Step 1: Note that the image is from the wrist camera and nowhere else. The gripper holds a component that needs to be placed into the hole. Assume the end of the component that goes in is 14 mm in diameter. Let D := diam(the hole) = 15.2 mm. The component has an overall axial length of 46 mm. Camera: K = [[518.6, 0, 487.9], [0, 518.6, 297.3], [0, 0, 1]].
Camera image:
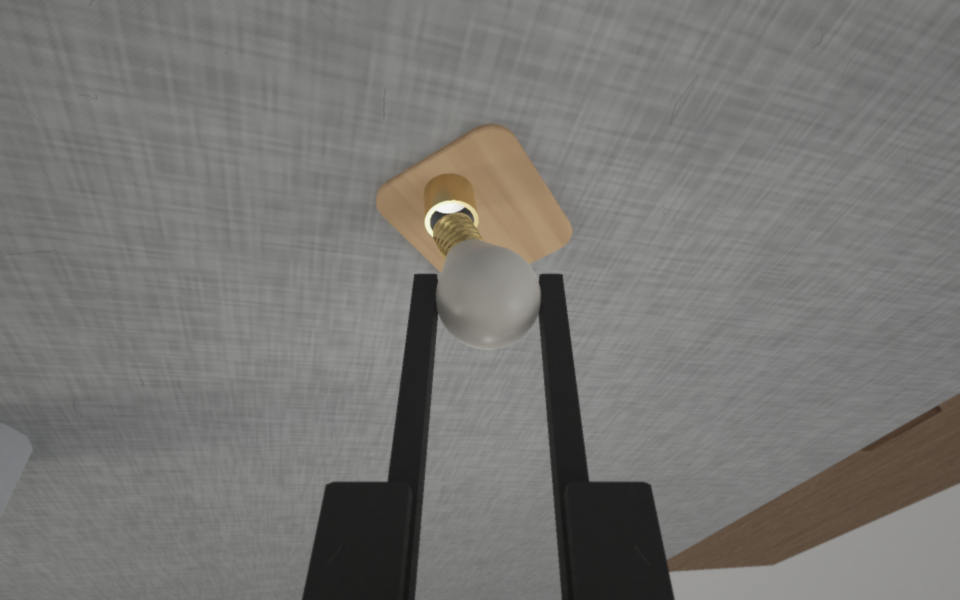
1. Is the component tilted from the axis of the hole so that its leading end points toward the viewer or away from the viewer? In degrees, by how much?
toward, 1 deg

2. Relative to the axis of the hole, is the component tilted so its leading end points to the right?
no

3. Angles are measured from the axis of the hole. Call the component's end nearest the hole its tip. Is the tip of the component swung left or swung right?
It's swung left.

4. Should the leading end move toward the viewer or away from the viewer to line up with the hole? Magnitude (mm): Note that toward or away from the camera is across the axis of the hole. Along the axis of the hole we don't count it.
away, 4 mm

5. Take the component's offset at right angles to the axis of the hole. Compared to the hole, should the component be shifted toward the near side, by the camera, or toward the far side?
Toward the far side, 4 mm.
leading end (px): (452, 228)
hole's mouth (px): (451, 222)
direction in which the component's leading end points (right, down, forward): [-0.37, -0.70, 0.61]
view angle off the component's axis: 44 deg
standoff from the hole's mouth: 8 mm
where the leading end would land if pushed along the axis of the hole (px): (450, 213)
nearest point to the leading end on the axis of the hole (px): (453, 237)
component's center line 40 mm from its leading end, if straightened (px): (463, 326)
